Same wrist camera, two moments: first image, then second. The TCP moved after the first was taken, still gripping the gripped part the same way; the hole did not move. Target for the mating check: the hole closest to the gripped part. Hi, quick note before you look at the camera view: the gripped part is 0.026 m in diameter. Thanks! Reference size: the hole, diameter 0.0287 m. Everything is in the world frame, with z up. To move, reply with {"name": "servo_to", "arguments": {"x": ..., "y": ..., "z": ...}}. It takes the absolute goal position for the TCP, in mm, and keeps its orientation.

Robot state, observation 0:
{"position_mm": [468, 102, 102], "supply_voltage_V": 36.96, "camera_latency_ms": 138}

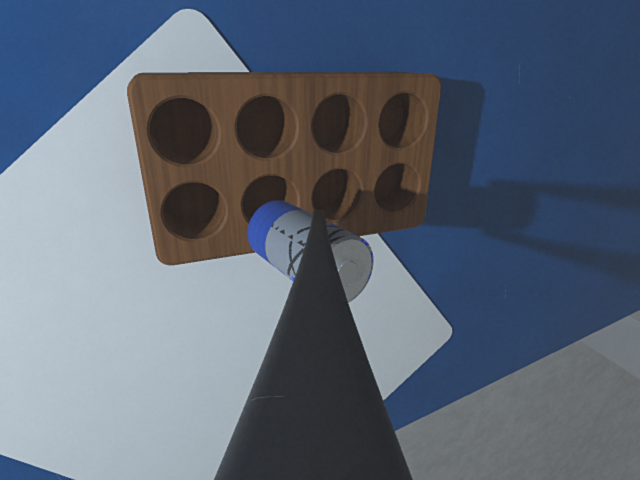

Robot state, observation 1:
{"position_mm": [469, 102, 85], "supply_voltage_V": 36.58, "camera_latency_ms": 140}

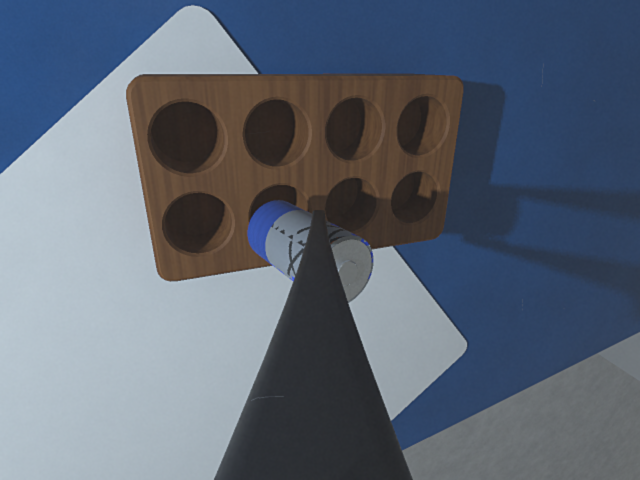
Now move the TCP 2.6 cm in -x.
{"name": "servo_to", "arguments": {"x": 443, "y": 102, "z": 85}}
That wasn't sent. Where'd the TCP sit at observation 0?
[468, 102, 102]
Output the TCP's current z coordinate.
85
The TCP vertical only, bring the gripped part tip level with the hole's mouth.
{"name": "servo_to", "arguments": {"x": 469, "y": 102, "z": 69}}
